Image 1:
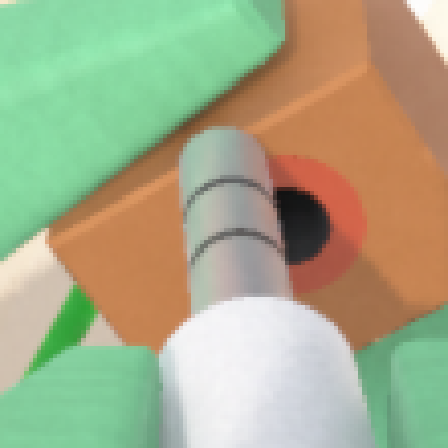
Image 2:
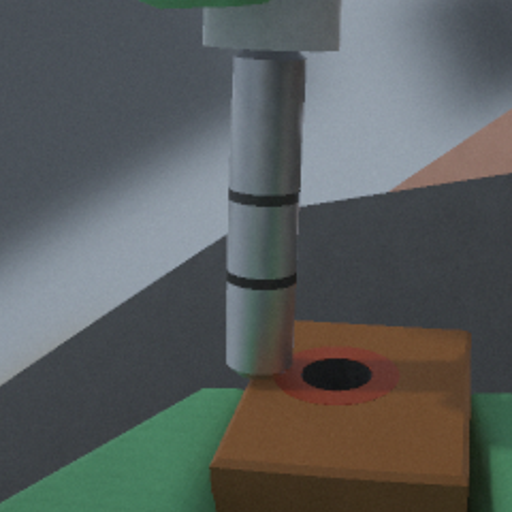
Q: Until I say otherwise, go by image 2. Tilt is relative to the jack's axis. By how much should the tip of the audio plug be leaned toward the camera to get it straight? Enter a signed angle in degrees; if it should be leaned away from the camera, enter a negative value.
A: -4.7°

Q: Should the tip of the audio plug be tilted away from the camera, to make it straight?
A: Yes

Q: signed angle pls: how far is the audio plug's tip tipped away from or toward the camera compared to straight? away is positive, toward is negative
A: -4.7°

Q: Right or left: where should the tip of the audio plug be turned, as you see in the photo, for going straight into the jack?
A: right

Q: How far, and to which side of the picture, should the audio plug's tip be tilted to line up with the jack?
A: 2.9° to the right

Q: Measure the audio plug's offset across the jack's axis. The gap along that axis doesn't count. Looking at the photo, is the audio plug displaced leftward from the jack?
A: Yes

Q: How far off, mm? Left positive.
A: 7 mm

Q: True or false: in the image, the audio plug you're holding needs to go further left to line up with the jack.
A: False
